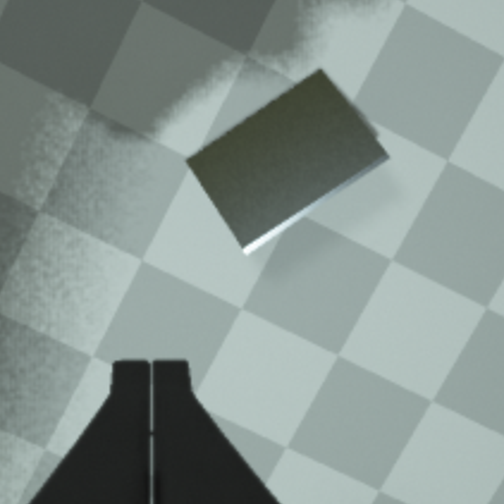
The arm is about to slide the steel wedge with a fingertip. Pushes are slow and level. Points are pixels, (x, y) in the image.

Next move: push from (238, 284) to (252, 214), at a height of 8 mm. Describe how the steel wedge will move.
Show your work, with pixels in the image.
In the image, it goes mostly up.
The center of mass is at (289, 168).
The push's line passes left of the center of mass.
Pushing up, left of the center of mass, turns it clockwise.
Answer: It slides, and turns clockwise by about 15° (seen from above).
